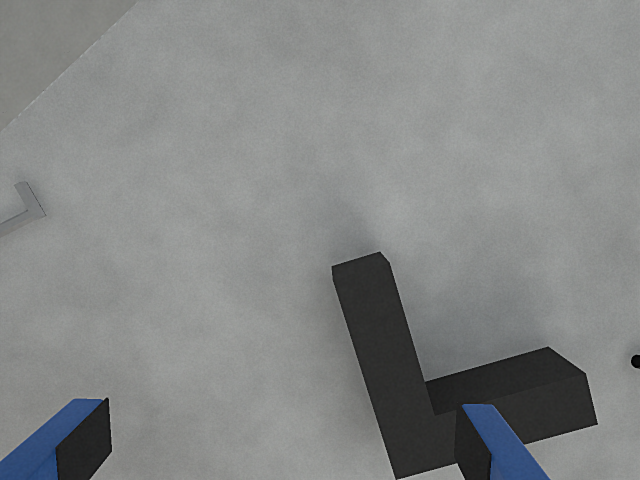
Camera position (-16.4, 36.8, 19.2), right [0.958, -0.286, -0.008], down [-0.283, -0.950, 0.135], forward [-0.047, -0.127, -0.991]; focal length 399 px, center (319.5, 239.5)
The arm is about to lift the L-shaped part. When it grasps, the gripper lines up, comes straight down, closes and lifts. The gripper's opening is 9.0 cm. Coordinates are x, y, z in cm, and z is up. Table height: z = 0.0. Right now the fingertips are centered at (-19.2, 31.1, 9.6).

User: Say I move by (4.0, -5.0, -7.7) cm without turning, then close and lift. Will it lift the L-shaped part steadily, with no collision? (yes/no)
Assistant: no

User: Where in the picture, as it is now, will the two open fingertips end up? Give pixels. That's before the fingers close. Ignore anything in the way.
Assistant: (316, 398) and (510, 401)

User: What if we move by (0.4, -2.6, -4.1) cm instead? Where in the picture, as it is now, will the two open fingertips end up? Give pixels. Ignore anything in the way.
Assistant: (202, 420) and (445, 423)

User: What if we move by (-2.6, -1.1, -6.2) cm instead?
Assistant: (140, 377) and (354, 380)

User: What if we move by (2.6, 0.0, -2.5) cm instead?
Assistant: (226, 357) and (507, 360)
